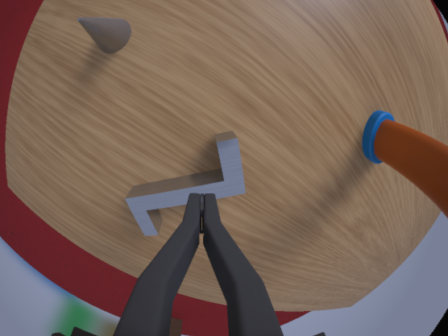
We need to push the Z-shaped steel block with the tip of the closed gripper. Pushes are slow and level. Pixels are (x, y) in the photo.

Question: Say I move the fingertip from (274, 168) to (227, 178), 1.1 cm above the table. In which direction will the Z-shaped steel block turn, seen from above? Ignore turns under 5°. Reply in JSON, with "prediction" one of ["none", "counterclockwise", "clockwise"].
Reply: {"prediction": "none"}
